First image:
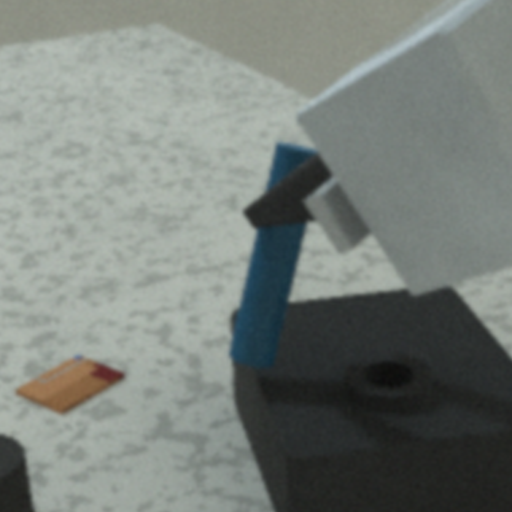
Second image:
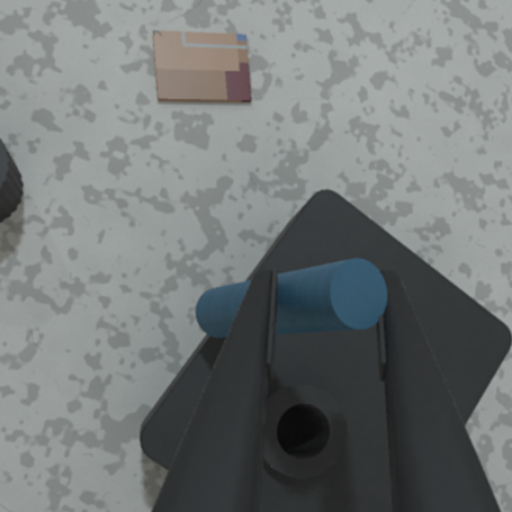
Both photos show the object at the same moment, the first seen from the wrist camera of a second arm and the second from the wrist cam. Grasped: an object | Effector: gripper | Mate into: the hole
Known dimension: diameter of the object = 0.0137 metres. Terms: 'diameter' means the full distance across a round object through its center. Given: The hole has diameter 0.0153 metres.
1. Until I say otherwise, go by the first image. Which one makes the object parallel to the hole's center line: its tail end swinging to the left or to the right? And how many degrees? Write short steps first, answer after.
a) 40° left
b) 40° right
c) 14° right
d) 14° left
Tip at (250, 359)
50 mm back along its center line: (289, 193)
If it were straight, that would be at (245, 199)
The difference has a component of 42.0 px to the right
At about 3.6 px/mm, that's 42.0 / 3.6 = 11.7 mm
Its tail end leans asin(11.7 / 50) = 14° that way, so its tip points to the left
Answer: d
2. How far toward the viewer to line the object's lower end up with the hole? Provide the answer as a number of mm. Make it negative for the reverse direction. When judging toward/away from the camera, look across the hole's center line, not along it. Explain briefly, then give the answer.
The first image: tip at (250, 359), hole at (388, 374)
The second image: tip at (219, 312), hole at (303, 431)
Let g be the gap along the axis, d the offset away from the first image's camera, and s the offset to the right in the first image
s ≈ -40.4 mm
In the first image it looks 2.8 mm out along the axis: 0.87 g + 0.5 d + 0.03 s = 2.8
In the second image it looks -23.8 mm across the axis (down is positive): -0.85 d + 0.53 s = -23.8
Solving: g = 3.0 mm, d = 2.8 mm
Answer: +2.8
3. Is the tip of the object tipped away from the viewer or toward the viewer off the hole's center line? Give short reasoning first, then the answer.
If it were straight, the object would be seen about 61° from end-on
It's seen about 74° from end-on
Its tail end leans 74 - 61 = 13° away from the viewer, so its tip points toward the viewer
Answer: Toward
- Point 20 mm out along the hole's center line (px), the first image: (390, 313)
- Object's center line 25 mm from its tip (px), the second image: (263, 306)
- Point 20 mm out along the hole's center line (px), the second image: (322, 436)
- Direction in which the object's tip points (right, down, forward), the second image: [-0.56, 0.06, 0.82]
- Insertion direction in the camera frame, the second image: [-0.27, 0.11, 0.96]
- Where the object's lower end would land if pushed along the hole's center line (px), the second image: (217, 313)
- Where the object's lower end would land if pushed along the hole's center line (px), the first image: (251, 369)
